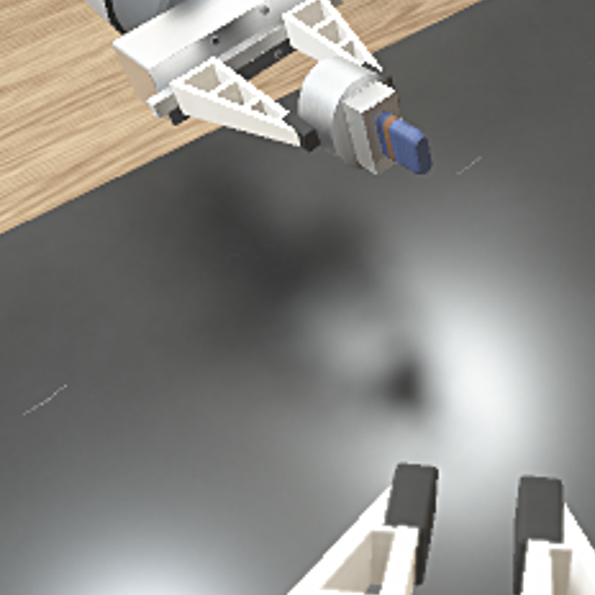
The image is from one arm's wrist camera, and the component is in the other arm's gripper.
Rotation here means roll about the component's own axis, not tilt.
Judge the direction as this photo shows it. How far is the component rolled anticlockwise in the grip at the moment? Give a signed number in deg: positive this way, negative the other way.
-2
